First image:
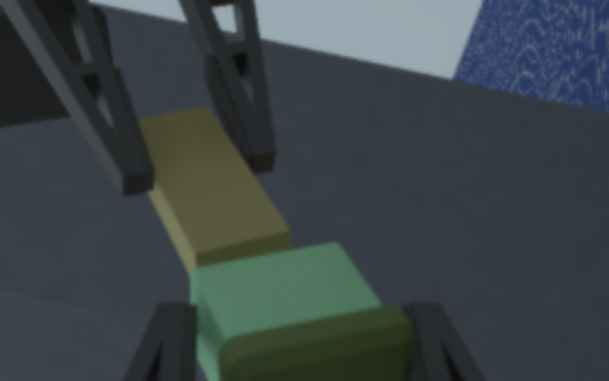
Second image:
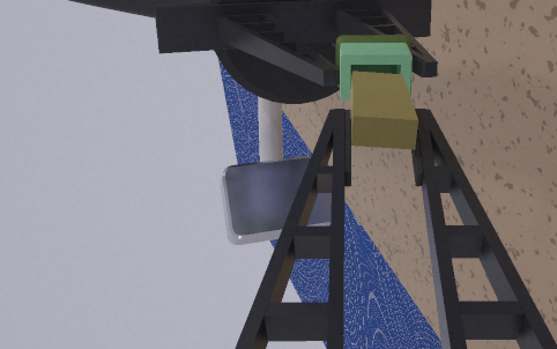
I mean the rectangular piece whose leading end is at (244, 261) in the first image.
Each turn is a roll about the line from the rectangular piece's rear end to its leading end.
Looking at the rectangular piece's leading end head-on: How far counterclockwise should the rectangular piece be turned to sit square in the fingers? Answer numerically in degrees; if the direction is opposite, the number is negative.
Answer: -4
